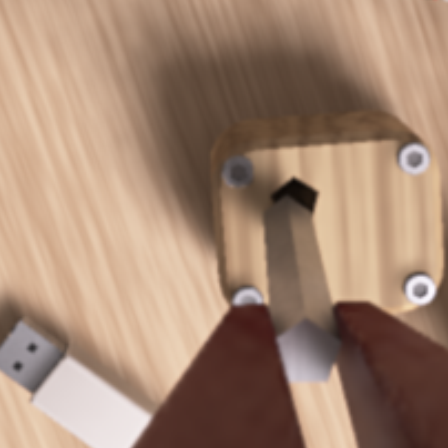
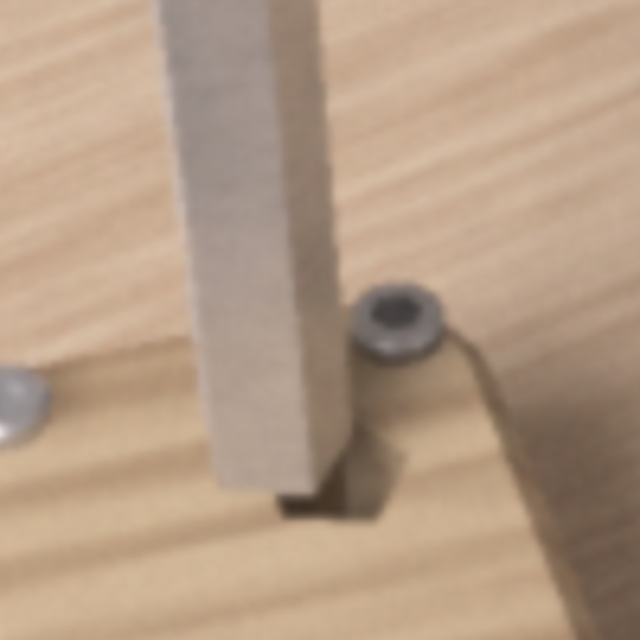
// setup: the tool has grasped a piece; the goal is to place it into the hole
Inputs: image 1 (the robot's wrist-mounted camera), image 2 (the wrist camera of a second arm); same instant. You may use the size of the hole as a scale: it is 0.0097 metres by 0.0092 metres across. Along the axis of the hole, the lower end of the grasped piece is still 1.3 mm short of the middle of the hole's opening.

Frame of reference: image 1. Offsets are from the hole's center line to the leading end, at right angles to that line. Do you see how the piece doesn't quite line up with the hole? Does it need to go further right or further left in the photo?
It needs to go further right.

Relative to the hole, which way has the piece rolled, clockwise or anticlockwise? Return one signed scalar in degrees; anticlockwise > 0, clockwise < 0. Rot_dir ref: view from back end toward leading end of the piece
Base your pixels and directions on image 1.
-3.0

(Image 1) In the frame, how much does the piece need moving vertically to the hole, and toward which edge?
3 mm, toward the top edge

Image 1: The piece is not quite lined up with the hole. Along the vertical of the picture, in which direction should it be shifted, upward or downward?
Upward

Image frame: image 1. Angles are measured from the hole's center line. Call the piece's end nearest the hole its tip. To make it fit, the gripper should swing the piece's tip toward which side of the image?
Left

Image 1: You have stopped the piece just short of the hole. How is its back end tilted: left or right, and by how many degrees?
Left, 2.2°

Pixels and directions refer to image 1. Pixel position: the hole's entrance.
(295, 201)

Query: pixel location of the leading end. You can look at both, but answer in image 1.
(286, 220)

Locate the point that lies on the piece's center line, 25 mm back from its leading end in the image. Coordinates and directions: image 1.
(291, 255)

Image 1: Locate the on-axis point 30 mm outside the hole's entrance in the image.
(309, 241)

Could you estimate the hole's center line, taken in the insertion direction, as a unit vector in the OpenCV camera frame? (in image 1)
[-0.02, -0.16, 0.99]

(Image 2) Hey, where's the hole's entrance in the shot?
(334, 472)

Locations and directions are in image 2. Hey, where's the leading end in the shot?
(275, 446)

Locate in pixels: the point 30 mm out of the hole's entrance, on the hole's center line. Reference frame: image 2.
(307, 117)

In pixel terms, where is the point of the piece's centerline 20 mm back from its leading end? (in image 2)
(249, 208)

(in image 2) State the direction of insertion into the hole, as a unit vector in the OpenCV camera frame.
[0.01, 0.60, 0.80]

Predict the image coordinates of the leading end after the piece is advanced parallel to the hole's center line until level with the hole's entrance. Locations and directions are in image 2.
(276, 460)

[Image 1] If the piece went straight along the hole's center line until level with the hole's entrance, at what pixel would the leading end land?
(286, 218)
